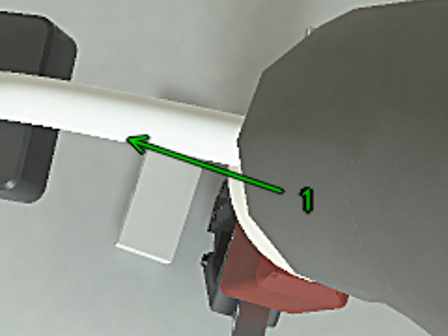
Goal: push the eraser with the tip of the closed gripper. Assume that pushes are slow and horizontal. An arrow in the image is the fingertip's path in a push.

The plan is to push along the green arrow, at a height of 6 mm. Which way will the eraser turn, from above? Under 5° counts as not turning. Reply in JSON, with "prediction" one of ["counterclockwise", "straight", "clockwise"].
{"prediction": "counterclockwise"}
